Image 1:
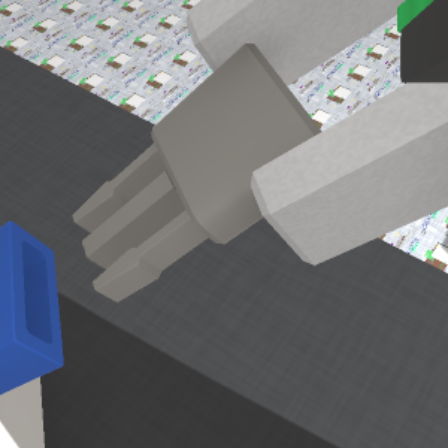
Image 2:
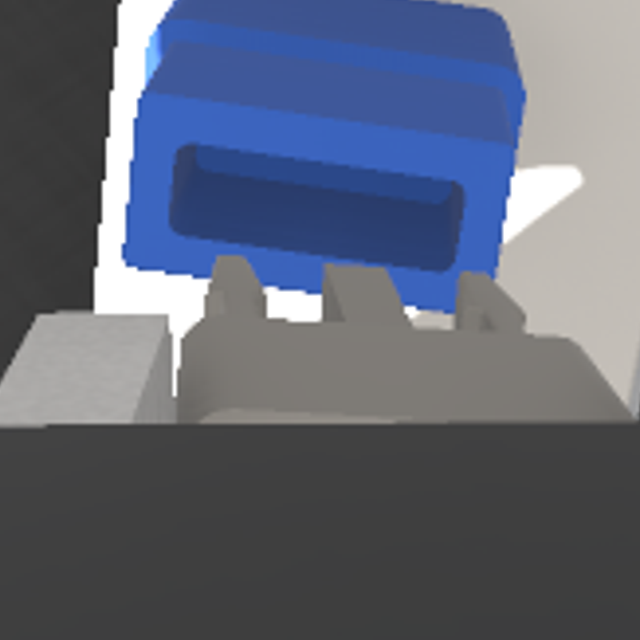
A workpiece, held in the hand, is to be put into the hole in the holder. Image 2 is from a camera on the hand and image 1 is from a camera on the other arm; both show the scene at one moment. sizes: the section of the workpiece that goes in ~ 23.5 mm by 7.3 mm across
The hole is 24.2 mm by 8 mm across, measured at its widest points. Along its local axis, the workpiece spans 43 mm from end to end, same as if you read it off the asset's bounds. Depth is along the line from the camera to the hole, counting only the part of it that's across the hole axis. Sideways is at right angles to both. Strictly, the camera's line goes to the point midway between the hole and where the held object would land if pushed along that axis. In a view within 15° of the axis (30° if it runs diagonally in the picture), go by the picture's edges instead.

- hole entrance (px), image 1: [36, 290]
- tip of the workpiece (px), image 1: [94, 257]
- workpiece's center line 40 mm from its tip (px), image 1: [277, 110]
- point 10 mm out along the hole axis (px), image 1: [73, 268]
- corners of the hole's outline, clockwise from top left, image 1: [21, 238], [45, 255], [52, 346], [26, 331]
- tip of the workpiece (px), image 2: [349, 309]
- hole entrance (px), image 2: [316, 208]
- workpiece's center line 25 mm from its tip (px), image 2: [388, 411]
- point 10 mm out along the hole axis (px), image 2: [310, 243]
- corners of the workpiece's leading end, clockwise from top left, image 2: [216, 254], [488, 273], [478, 362], [209, 346]
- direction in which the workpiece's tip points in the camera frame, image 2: [-0.12, -0.33, 0.94]
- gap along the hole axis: 13 mm
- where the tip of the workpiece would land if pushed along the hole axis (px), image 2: [354, 261]
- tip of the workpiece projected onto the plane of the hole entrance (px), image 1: [48, 284]

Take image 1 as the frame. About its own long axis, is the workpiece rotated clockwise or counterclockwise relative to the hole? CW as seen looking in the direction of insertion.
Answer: counterclockwise

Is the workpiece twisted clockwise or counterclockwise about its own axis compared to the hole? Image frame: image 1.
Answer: counterclockwise

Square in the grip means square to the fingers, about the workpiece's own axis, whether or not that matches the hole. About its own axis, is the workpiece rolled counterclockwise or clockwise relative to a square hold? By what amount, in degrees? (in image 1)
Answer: clockwise, 6 deg

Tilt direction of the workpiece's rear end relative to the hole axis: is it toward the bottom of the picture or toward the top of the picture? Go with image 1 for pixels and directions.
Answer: up

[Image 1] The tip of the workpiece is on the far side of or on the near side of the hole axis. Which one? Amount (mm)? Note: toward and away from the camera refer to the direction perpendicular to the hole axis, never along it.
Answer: far side, 5 mm

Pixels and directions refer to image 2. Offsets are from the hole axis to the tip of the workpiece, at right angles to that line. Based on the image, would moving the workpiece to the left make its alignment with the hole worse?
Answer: No

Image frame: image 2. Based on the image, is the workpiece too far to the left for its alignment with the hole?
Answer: No

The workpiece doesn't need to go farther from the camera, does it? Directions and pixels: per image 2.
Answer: No, it doesn't.

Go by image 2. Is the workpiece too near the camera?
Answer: No

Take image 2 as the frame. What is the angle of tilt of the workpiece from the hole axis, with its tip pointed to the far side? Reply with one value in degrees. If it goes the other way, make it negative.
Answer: 4
